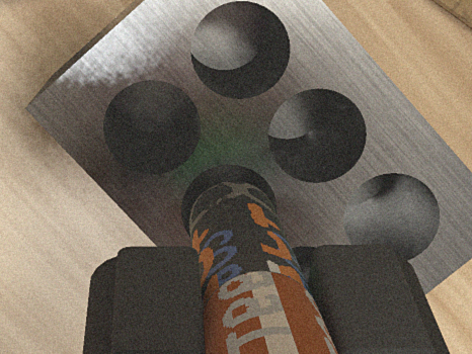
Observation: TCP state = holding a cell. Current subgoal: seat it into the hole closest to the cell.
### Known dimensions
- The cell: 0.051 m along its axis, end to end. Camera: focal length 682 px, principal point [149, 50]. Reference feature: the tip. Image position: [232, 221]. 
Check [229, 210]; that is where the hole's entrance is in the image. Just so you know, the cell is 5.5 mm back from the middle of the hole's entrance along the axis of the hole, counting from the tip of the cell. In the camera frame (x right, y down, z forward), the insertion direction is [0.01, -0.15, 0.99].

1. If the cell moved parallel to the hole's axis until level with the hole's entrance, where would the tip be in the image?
[228, 208]
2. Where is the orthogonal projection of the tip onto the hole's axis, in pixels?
[232, 223]
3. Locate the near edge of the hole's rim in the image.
[217, 166]
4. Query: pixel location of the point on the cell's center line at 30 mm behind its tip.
[259, 322]
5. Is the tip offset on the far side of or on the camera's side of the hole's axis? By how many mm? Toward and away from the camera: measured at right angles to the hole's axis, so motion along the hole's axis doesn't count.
Camera's side, 0.3 mm
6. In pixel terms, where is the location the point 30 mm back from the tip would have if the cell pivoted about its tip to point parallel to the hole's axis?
[259, 321]
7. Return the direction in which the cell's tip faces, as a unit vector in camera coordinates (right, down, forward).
[0.01, -0.16, 0.99]
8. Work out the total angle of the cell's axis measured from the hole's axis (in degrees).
0°
